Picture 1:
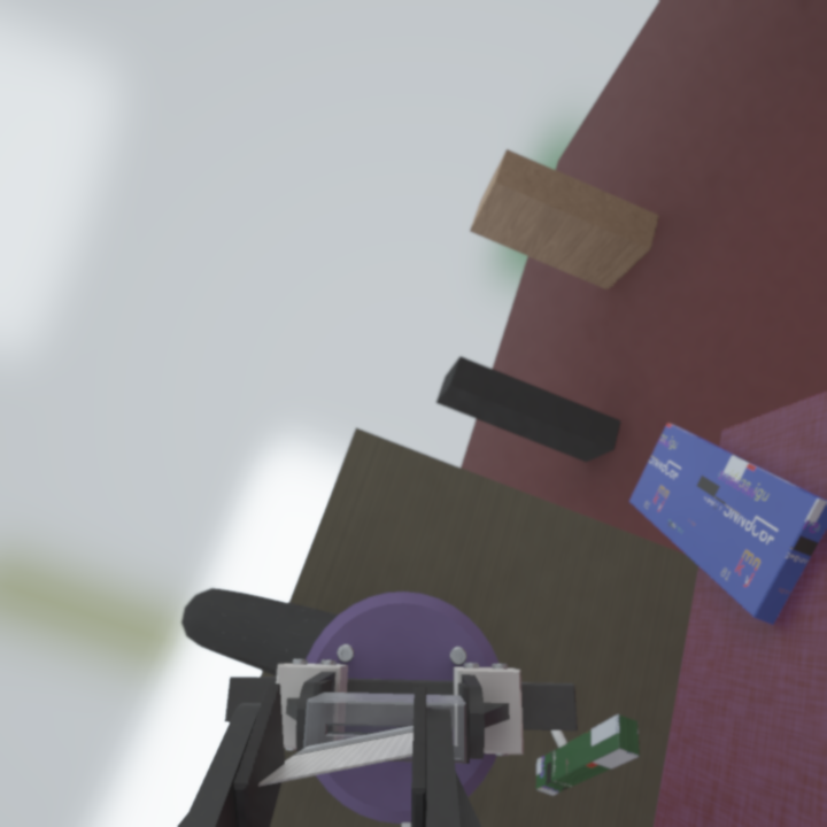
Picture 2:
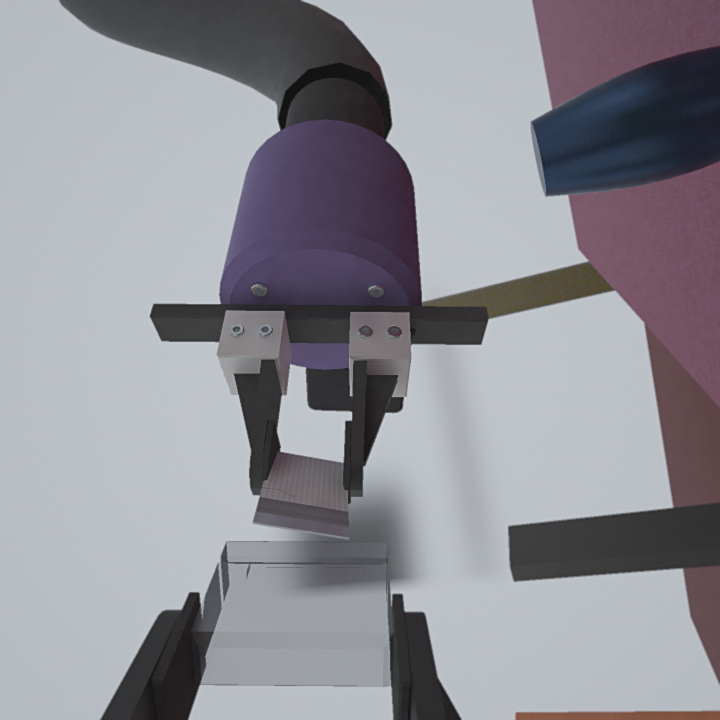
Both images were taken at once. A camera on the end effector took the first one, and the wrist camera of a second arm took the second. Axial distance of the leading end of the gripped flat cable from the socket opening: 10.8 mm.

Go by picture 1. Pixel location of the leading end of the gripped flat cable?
[367, 736]
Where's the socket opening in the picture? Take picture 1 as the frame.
[385, 731]
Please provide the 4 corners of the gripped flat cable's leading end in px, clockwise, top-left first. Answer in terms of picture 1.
[310, 746], [423, 723], [424, 726], [310, 748]
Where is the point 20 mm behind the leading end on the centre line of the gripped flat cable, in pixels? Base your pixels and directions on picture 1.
[348, 753]
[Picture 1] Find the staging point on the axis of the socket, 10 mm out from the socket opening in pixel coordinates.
[381, 738]
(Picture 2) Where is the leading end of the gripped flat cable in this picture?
[301, 530]
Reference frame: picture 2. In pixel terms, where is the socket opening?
[307, 562]
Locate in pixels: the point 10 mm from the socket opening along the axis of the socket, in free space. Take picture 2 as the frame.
[312, 531]
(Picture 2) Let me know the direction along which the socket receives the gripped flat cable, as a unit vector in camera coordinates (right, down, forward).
[0.00, 0.29, -0.96]
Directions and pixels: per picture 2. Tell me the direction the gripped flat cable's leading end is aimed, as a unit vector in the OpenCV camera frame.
[0.04, 0.28, -0.96]
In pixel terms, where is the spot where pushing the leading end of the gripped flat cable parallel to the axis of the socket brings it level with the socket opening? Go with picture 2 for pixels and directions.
[295, 564]
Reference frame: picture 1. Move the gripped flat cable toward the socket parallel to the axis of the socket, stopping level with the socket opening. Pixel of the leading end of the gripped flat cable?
[372, 728]
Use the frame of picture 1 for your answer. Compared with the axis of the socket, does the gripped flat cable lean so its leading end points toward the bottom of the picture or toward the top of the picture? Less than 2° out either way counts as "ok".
ok
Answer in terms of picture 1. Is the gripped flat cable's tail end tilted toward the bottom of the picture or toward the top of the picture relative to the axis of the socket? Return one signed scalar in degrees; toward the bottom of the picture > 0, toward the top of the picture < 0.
0
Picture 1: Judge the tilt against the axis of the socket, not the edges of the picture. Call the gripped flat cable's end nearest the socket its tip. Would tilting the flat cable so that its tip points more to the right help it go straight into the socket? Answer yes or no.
no
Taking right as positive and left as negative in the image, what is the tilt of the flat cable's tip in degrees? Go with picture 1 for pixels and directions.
2°
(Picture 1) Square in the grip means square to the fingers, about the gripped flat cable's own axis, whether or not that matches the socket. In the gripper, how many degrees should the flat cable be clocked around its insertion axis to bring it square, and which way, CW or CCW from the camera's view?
12° CW
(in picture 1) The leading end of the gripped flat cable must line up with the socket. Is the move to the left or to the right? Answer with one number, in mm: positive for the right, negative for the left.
+2
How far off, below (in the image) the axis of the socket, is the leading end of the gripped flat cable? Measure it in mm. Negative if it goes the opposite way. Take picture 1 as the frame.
0
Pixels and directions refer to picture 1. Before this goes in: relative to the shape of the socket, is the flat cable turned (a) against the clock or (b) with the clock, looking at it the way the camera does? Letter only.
a
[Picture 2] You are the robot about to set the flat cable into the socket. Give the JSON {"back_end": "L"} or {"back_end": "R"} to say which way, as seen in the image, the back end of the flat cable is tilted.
{"back_end": "L"}
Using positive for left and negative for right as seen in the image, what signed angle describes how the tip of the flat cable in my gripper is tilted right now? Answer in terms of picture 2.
-2°
